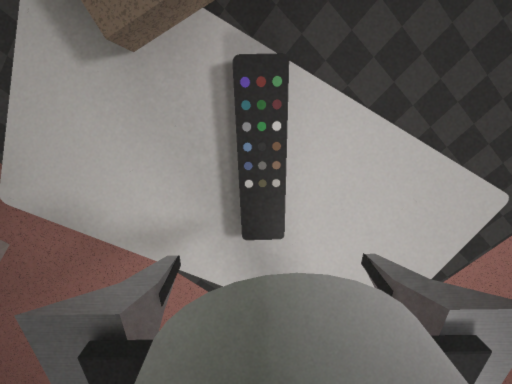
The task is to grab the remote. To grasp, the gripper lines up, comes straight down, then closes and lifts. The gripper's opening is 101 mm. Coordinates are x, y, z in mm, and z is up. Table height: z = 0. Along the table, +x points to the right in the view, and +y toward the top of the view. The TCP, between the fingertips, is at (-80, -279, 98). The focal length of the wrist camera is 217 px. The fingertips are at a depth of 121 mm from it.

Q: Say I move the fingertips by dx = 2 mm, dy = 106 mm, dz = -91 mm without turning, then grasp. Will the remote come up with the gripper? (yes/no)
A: yes
